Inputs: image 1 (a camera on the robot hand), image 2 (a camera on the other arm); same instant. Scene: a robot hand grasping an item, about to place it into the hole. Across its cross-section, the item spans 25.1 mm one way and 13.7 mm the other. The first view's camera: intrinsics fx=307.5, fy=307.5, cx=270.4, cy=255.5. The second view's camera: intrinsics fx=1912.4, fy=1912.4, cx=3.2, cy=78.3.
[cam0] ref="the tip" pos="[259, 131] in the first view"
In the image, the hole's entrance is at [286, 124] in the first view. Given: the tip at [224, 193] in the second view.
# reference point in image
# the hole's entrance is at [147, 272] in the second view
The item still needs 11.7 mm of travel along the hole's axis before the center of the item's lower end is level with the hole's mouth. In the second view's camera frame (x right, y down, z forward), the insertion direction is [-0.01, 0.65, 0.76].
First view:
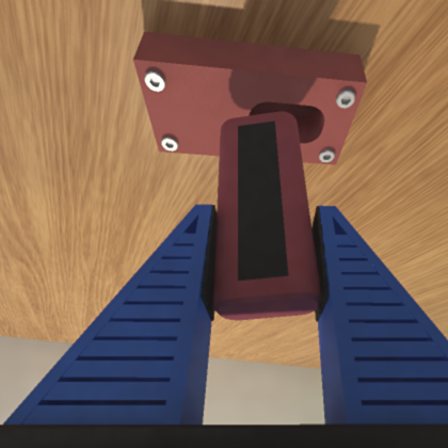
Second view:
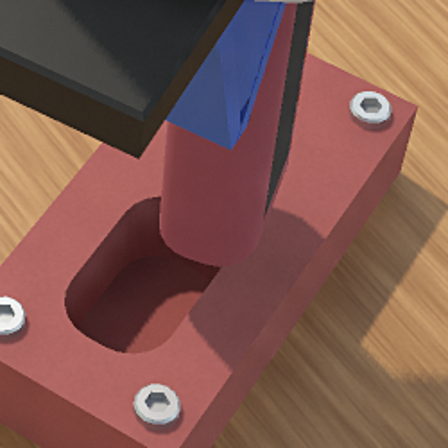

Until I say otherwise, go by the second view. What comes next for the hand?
Swing the item's rear end 3° further from the camera, pivoting on its tip. Turn it 12° clockwise, as seen from its rear end. Move the item 9.0 mm to the left and 6.9 mm nearer to the camera. Then slide it straight in.
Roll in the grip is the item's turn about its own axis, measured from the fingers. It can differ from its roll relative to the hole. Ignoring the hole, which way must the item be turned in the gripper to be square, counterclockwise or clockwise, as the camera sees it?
It must be turned clockwise in the gripper.
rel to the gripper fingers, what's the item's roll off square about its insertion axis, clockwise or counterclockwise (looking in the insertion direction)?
counterclockwise
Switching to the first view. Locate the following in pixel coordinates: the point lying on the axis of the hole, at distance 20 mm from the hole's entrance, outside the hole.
[287, 163]
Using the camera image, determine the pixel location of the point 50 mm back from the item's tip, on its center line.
[265, 266]
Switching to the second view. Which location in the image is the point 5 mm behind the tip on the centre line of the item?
[227, 172]
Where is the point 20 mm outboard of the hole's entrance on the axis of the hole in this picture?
[157, 186]
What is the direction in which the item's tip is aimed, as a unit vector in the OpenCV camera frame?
[0.02, 0.61, 0.79]
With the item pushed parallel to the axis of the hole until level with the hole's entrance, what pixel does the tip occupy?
[216, 242]
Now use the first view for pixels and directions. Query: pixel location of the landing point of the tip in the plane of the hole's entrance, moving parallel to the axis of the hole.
[259, 108]
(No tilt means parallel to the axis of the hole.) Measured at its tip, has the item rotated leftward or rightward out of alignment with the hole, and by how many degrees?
Leftward, 3°
